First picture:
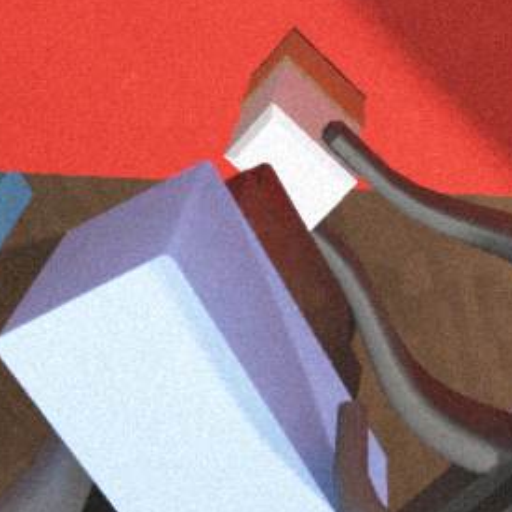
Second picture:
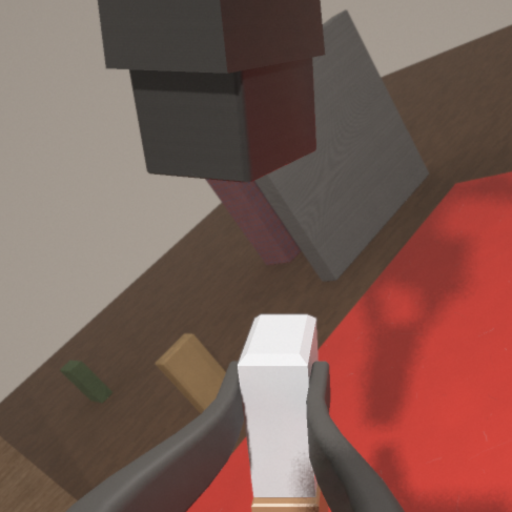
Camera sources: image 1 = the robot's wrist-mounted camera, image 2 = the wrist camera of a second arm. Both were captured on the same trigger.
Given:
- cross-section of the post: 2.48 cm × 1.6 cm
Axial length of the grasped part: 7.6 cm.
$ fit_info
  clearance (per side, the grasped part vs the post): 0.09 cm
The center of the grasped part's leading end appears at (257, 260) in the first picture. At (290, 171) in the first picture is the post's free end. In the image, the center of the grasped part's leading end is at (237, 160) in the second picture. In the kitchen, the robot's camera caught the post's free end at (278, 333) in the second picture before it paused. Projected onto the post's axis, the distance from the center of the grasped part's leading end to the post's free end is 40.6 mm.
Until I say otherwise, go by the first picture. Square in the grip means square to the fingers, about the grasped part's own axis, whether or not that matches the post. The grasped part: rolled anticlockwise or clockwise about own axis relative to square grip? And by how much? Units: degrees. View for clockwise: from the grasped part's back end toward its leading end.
27 degrees anticlockwise
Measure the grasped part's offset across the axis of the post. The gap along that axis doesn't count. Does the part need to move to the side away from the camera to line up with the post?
No
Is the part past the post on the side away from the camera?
Yes
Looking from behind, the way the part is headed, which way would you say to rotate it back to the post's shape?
Counterclockwise.
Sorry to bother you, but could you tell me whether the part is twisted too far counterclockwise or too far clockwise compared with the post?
Clockwise
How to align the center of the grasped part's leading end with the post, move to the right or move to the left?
Right
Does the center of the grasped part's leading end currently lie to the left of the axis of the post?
Yes
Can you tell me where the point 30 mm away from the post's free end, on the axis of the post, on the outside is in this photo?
(280, 220)
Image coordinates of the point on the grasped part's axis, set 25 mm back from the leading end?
(244, 316)
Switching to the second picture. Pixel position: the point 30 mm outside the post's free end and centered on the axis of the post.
(268, 210)
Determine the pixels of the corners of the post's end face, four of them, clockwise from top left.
(260, 314), (307, 314), (299, 353), (246, 353)
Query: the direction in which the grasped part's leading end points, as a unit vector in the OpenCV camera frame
[0.00, 0.86, 0.51]
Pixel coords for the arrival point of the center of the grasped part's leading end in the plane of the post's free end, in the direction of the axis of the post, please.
(255, 333)
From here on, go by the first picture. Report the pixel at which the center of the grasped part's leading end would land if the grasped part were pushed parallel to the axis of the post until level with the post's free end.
(274, 190)
